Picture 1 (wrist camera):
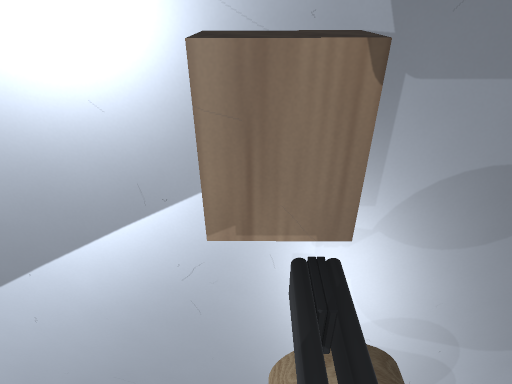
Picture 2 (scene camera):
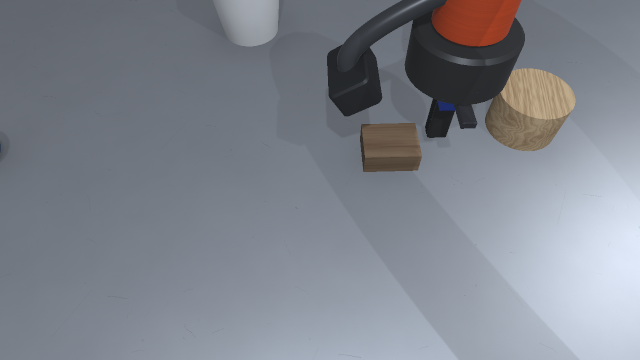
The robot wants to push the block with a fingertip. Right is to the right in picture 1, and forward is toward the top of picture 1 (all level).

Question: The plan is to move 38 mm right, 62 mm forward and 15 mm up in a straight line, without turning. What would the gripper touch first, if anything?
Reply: The block
